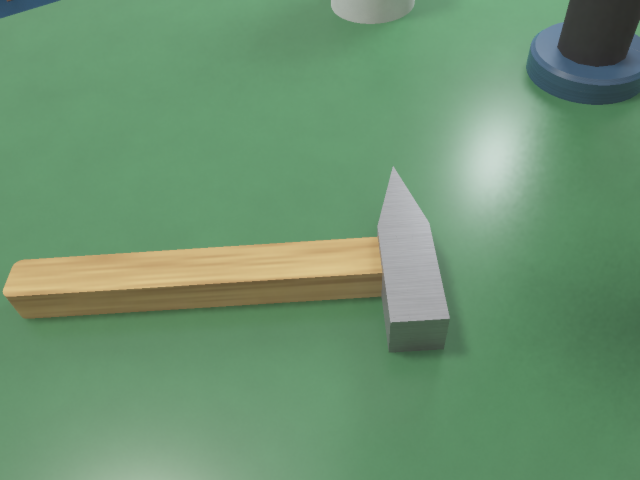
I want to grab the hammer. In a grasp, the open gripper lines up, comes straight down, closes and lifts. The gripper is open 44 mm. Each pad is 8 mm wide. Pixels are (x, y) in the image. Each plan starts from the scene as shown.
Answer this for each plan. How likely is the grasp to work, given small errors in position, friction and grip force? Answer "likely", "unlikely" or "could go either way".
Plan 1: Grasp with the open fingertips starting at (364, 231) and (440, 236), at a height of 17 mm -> could go either way
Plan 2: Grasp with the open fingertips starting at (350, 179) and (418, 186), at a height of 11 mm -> unlikely
